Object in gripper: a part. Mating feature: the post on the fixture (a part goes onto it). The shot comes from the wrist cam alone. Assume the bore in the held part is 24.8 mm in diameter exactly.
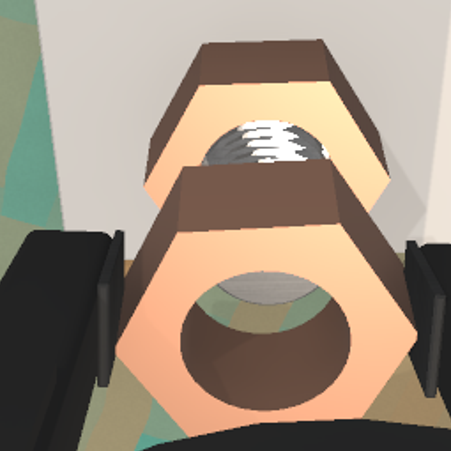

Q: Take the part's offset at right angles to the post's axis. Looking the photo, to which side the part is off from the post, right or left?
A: Left
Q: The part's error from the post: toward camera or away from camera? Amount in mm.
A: Away from camera, 0.7 mm.
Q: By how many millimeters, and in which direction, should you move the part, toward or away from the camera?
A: 0.7 mm toward the camera
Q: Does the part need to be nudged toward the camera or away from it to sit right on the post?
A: Toward it
